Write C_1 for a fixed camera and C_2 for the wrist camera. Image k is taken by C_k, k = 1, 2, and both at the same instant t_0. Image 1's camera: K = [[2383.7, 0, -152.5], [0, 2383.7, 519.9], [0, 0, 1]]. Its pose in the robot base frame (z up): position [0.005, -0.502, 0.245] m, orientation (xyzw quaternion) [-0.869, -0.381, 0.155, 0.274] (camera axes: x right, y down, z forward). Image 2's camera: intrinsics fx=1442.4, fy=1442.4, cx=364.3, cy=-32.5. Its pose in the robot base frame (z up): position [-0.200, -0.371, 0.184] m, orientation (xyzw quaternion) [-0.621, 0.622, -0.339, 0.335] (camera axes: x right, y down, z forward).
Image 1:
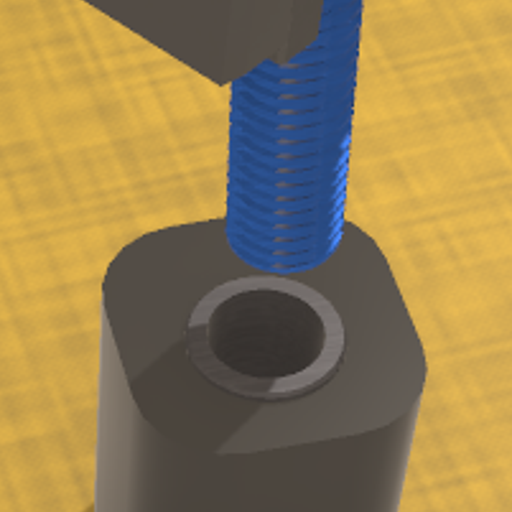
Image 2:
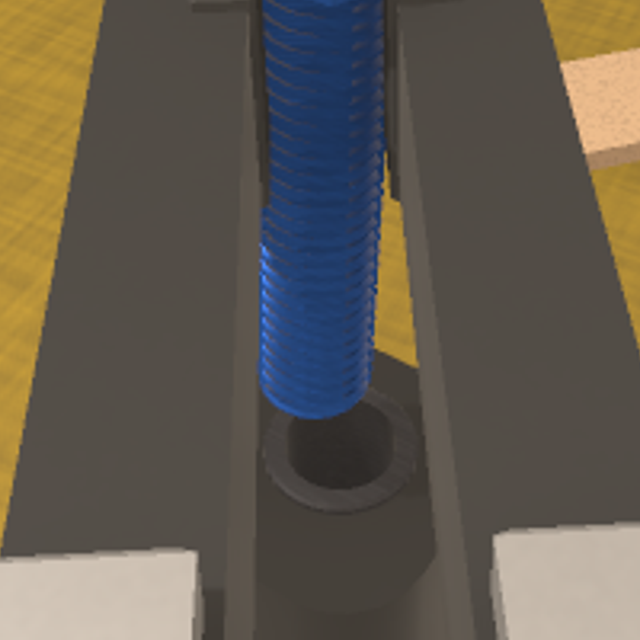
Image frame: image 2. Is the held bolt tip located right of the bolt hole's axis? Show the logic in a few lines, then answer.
Tip at (314, 375), bolt hole at (340, 442)
Gap along the axis ≈ 12.2 mm
Pushed straight in, it lands at (315, 452)
Its miss has a component of 24.8 px left
Scale that way ≈ 9.22 px/mm
Offset = 24.8 / 9.22 = 2.7 mm
=> no
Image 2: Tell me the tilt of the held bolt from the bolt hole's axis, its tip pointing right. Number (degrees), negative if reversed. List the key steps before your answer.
Tip at (314, 375)
30 mm back along its center line: (320, 157)
If it were straight, that would be at (309, 152)
The difference has a component of 11.4 px right
At about 10.88 px/mm, that's 11.4 / 10.88 = 1.0 mm
Its tail end leans asin(1.0 / 30) = 2° that way, so its tip points left
=> -2
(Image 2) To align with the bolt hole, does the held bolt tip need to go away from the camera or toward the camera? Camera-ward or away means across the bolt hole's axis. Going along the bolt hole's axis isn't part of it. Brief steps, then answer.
Image 2: tip at (314, 375), bolt hole at (340, 442)
Image 1: tip at (283, 232), bolt hole at (265, 333)
Let g be the gap along the axis, d the offset away from image 2's camera, and s the offset to the right in image 2
s ≈ -2.7 mm
In image 2 it looks 6.6 mm out along the axis: 0.63 g + 0.78 d + 0.01 s = 6.6
In image 1 it looks 10.2 mm out along the axis: 0.66 g - 0.44 d - 0.61 s = 10.2
Solving: g = 12.1 mm, d = -1.3 mm
=> away
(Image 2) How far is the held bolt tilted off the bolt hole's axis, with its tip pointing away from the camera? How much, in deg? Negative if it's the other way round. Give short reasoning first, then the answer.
If it were straight, the held bolt would be seen about 41° from end-on
It's seen about 40° from end-on
Its tail end leans 41 - 40 = 1° toward the camera, so its tip points away from the camera
=> +1
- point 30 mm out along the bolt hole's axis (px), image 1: (291, 124)
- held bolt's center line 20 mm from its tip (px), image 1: (292, 87)
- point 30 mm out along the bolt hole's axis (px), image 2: (338, 239)
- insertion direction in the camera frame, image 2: [0.00, 0.84, 0.55]
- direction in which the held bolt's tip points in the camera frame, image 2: [-0.04, 0.82, 0.56]
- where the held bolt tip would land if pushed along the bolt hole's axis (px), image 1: (273, 312)
